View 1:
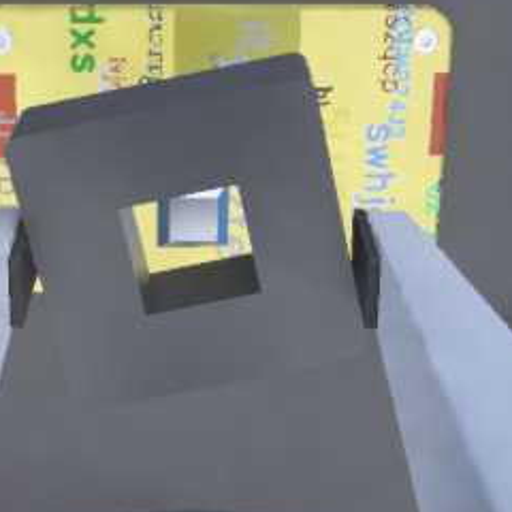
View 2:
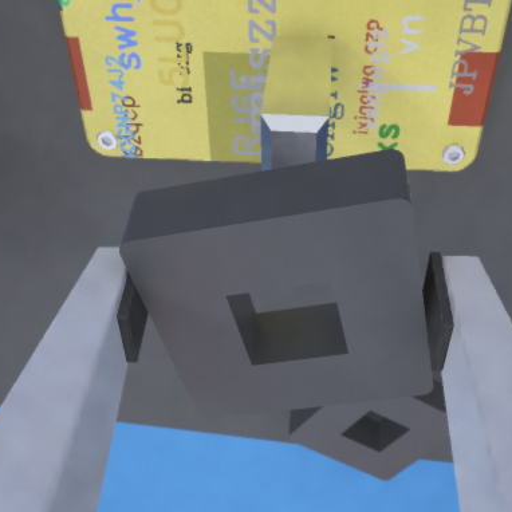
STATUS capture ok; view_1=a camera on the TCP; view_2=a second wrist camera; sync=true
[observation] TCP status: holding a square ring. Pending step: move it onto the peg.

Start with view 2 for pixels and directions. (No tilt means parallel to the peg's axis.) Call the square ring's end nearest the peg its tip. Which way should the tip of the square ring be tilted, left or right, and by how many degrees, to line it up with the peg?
Right, 2 degrees
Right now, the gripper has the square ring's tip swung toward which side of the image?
Left
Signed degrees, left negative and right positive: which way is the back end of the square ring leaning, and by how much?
+2°
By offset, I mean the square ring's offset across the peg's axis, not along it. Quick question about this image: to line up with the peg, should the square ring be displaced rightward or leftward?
It should be displaced leftward.
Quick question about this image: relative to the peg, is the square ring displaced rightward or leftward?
It's displaced rightward.
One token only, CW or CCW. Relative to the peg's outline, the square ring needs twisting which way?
CW
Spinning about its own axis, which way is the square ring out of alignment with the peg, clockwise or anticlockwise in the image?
It's out anticlockwise.
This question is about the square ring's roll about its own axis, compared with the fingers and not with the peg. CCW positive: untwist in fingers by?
-13°
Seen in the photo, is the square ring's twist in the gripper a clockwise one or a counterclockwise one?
It's a counterclockwise twist.
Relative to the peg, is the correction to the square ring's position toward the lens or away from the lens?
Toward the lens
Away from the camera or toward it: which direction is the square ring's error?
Away from the camera.
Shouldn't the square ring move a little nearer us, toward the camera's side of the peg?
Yes
